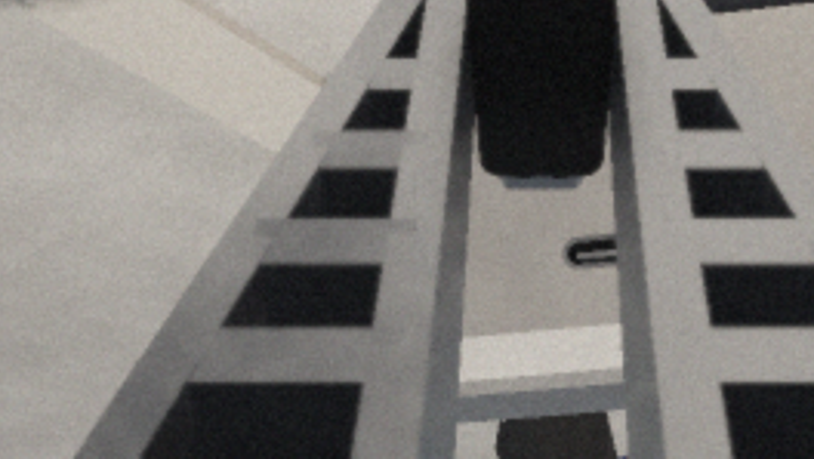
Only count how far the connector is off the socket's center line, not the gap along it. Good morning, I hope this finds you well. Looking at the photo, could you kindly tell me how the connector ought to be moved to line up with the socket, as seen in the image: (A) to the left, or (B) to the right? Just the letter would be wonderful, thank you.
B
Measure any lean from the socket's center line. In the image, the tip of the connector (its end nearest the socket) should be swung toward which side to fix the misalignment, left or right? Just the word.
right
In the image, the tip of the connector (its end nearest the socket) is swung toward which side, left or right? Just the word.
left
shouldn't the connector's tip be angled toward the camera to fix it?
yes
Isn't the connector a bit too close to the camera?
Yes
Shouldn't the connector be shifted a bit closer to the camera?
No
